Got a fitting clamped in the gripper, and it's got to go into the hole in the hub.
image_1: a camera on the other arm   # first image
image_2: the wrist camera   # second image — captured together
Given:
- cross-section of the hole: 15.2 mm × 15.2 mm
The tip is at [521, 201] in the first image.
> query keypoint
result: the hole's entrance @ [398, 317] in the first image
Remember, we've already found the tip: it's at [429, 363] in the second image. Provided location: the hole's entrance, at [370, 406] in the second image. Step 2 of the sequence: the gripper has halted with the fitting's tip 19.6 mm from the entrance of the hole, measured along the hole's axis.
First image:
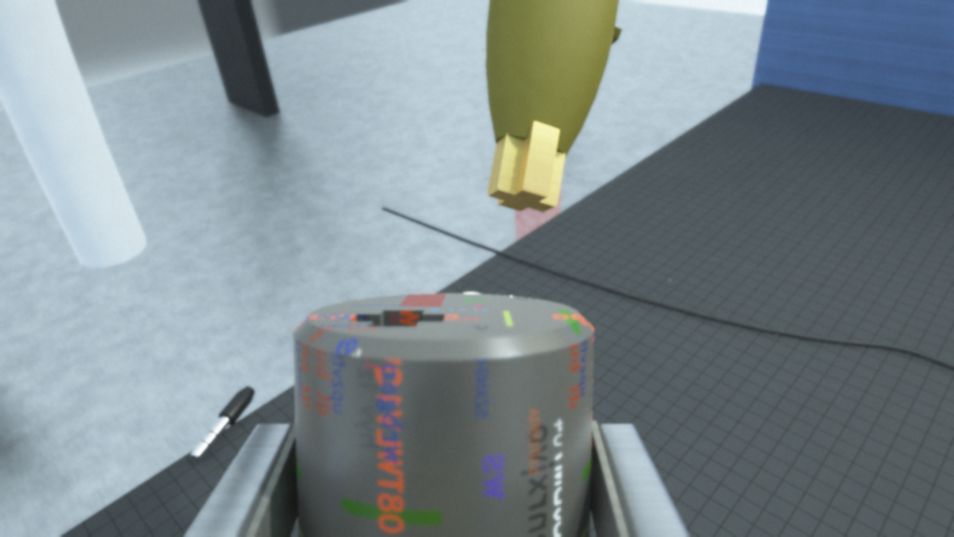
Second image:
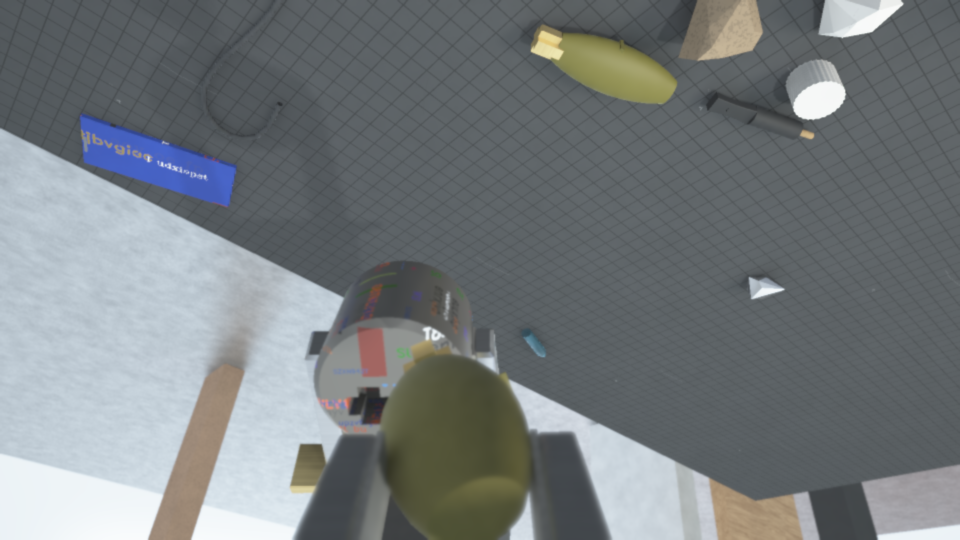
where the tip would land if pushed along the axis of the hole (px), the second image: [434, 328]
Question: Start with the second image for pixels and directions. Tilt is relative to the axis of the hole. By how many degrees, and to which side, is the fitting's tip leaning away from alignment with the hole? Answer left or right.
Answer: 6 degrees, left
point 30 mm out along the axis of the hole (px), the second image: [353, 470]
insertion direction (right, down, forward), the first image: [0.00, 1.00, 0.10]
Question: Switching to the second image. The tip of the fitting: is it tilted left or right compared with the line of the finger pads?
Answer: left
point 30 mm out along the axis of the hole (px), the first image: [396, 134]
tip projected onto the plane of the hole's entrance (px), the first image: [521, 293]
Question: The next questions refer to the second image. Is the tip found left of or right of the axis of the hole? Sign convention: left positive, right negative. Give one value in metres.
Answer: -0.0149
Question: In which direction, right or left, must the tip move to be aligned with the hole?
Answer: left
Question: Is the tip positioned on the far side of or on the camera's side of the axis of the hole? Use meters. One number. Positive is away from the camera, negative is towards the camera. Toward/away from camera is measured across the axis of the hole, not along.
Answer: -0.0335
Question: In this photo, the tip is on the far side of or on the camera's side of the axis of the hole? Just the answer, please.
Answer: camera's side
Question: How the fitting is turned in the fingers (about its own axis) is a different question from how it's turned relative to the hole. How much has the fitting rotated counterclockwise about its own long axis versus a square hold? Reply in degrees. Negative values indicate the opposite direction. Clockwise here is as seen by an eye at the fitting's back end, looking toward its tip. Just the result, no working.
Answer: 21
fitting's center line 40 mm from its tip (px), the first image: [550, 32]
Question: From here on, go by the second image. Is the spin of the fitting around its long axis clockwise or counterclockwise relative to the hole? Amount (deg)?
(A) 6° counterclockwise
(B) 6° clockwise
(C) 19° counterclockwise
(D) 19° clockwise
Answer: C
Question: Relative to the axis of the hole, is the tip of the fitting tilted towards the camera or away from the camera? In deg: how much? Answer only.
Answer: away, 19°
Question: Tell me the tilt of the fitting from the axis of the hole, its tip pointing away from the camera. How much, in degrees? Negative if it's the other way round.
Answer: 19
